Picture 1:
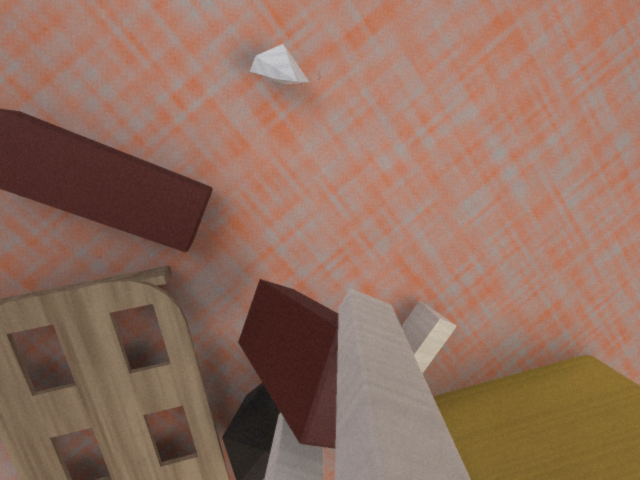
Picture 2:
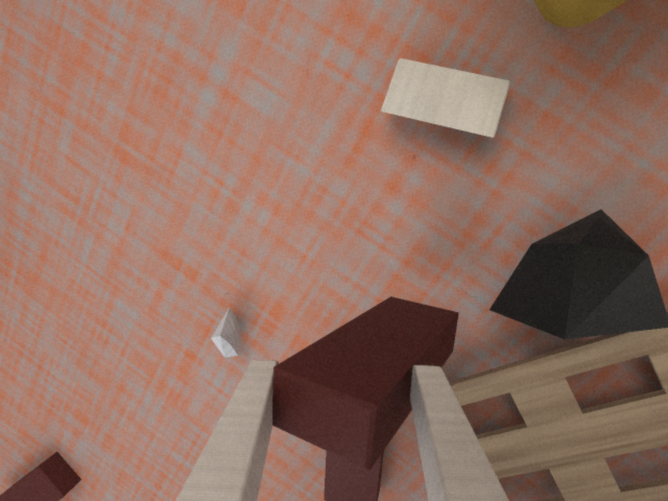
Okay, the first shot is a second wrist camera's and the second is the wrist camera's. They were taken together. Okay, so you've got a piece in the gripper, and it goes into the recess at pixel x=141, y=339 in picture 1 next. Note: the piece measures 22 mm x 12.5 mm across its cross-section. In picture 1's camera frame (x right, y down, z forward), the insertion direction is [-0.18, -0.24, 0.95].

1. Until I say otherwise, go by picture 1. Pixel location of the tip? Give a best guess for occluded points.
[265, 314]
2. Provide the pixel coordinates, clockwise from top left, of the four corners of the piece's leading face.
[260, 281], [290, 290], [271, 347], [240, 340]
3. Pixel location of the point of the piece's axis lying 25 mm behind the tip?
[288, 335]
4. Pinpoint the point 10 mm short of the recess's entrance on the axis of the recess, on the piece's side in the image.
[132, 354]
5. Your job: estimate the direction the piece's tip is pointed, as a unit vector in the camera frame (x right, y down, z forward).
[-0.38, -0.05, 0.92]
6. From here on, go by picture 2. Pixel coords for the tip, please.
[421, 322]
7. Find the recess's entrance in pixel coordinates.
[484, 418]
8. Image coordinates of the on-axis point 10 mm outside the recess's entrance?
[486, 439]
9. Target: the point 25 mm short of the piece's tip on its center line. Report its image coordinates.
[392, 348]
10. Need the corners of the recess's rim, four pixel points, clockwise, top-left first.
[443, 410], [509, 392], [527, 427], [460, 443]
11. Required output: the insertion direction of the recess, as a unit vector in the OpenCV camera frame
[0.27, -0.28, 0.92]
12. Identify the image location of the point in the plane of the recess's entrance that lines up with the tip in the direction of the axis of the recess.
[423, 314]
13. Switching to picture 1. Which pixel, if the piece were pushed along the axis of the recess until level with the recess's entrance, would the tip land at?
[265, 307]
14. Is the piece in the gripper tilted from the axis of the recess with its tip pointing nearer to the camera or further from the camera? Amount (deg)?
13° further
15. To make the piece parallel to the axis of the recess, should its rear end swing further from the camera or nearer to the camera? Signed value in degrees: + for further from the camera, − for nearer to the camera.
13
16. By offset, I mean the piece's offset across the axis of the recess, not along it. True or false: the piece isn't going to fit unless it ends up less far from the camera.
False
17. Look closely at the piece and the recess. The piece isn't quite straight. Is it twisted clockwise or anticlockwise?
clockwise
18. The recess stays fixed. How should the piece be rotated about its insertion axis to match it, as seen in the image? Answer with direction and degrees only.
counterclockwise 32 degrees
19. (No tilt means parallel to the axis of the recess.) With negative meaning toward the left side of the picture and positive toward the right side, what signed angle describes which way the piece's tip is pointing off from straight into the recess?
-9°
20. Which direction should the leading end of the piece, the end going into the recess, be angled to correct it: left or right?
right
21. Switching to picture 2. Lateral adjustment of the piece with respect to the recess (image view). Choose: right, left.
Right
